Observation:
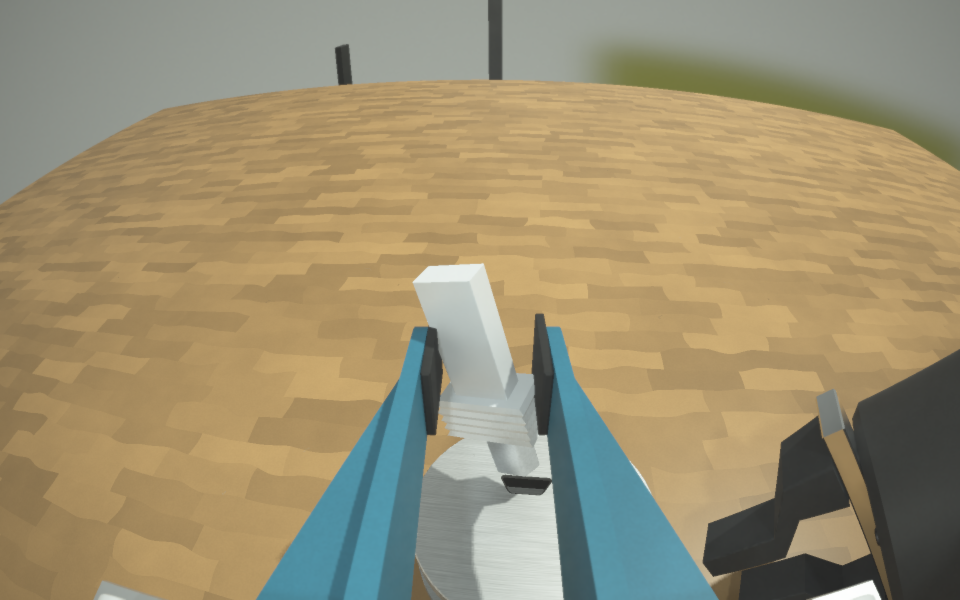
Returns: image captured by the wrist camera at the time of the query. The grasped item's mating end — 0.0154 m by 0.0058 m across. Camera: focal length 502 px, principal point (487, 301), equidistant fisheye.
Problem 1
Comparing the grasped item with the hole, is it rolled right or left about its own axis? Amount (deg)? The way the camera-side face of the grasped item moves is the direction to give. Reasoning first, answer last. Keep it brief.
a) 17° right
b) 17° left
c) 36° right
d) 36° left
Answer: Across its leading end, its midline runs from (494, 464) to (536, 471)
Matched to the hole, that would run from (492, 469) to (537, 466)
So it's rolled about 17° left
Answer: b
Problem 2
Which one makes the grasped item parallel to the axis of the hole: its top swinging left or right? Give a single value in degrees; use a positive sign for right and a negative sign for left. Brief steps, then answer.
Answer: Leading end at (514, 468)
50 mm back along its center line: (470, 341)
If it were straight, that would be at (520, 348)
The difference has a component of 51.4 px left
At about 3.98 px/mm, that's 51.4 / 3.98 = 12.9 mm
Its top leans asin(12.9 / 50) = 15° that way, so its leading end points right
Answer: 15
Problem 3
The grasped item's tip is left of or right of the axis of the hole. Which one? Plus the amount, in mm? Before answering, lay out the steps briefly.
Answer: Leading end at (514, 468), hole at (526, 485)
Gap along the axis ≈ 9.4 mm
Pushed straight in, it lands at (514, 484)
Its miss has a component of 12.0 px left
Scale that way ≈ 3.04 px/mm
Offset = 12.0 / 3.04 = 3.9 mm
Answer: Left, 3.9 mm
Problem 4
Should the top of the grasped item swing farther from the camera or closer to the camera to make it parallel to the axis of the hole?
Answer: Closer
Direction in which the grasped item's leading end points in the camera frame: [0.26, 0.84, 0.47]
